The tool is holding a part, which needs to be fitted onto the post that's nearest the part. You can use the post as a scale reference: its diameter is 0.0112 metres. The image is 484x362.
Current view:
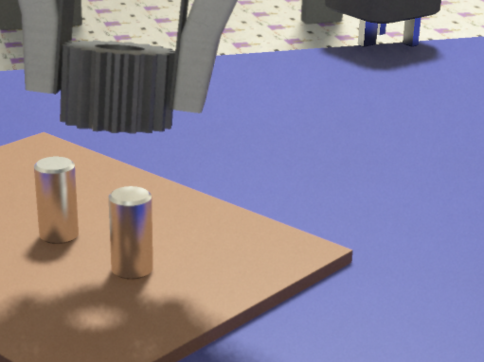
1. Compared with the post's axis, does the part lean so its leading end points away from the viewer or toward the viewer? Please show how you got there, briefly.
Leading end at (116, 122)
10 mm back along its center line: (118, 82)
If it were straight, that would be at (114, 83)
The difference has a component of 2.2 px away from the viewer
At about 1.27 px/mm, that's 2.2 / 1.27 = 1.7 mm
Its tail end leans asin(1.7 / 10) = 10° that way, so its leading end points toward the viewer
Final answer: toward

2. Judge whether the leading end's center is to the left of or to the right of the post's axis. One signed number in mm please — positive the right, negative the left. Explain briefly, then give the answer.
Leading end at (116, 122), post at (130, 193)
Gap along the axis ≈ 19.2 mm
Pushed straight on, it lands at (118, 193)
Its miss has a component of 11.4 px to the left
Scale that way ≈ 3.9 px/mm
Offset = 11.4 / 3.9 = 2.9 mm
Final answer: -2.9

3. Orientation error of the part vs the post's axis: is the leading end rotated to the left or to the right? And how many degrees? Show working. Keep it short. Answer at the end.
Leading end at (116, 122)
10 mm back along its center line: (118, 82)
If it were straight, that would be at (114, 83)
The difference has a component of 3.4 px to the right
At about 4.1 px/mm, that's 3.4 / 4.1 = 0.8 mm
Its tail end leans asin(0.8 / 10) = 5° that way, so its leading end points to the left
Final answer: 5° left

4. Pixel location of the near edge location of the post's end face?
(130, 201)

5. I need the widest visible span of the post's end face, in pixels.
37

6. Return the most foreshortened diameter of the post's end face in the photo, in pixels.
15

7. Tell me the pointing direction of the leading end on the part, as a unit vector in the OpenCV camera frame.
[-0.07, 0.94, 0.32]

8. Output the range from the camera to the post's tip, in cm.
26.9 cm

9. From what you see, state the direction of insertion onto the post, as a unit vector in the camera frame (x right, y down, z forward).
[0.00, 0.88, 0.48]

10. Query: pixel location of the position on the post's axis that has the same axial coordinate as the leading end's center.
(127, 122)
